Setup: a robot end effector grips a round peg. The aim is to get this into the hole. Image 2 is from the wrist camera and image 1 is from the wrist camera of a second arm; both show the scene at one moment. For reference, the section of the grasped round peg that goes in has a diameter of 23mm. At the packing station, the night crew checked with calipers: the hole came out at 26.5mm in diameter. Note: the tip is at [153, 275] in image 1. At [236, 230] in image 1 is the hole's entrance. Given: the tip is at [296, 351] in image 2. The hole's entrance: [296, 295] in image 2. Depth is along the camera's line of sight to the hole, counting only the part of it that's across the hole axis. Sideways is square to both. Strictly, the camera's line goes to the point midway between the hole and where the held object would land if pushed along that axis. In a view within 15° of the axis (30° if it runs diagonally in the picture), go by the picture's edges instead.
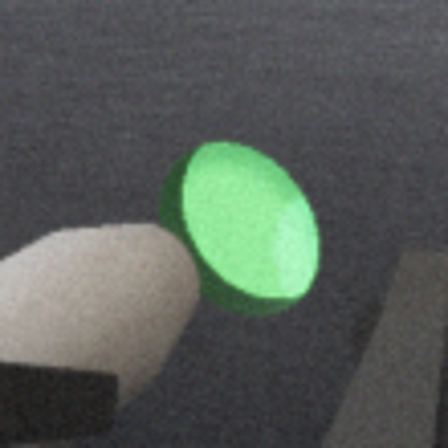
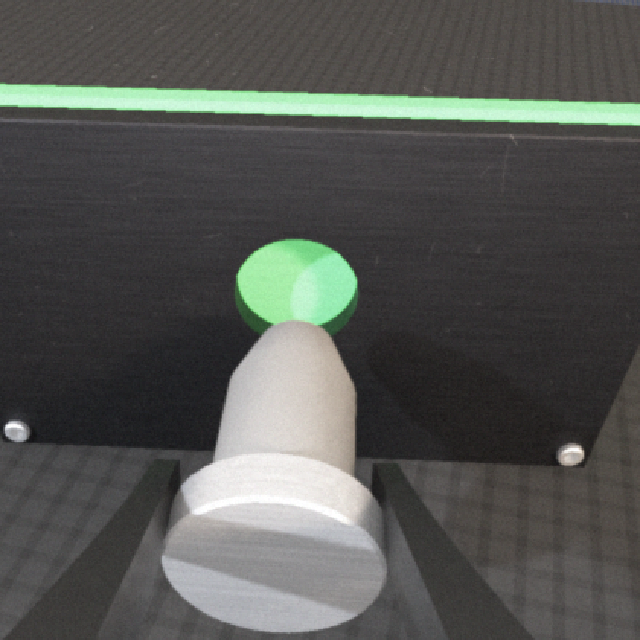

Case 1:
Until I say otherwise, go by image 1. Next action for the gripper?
Move the round peg 1.4 mm down in the image and 1.7 mm away from the camera. Then guide it straight in.
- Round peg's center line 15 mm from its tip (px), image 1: [84, 320]
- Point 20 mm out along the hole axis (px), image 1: [160, 284]
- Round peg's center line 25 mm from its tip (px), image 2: [286, 441]
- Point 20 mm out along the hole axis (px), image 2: [292, 352]
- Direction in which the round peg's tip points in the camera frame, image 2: [0.09, -0.71, 0.70]
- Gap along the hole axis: 22.1 mm
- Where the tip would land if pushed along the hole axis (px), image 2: [299, 287]
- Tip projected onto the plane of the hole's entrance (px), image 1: [238, 217]
